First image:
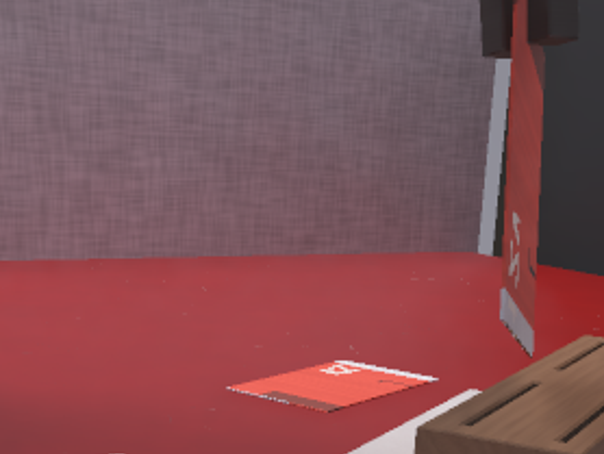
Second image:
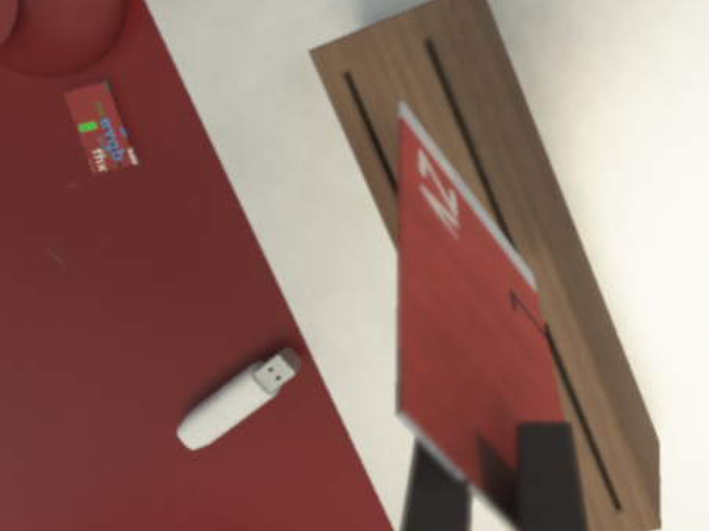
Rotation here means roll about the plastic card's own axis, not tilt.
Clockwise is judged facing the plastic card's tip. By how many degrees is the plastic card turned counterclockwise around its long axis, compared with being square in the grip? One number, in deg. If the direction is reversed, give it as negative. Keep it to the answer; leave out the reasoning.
-31

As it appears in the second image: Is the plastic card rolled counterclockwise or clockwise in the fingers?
Counterclockwise
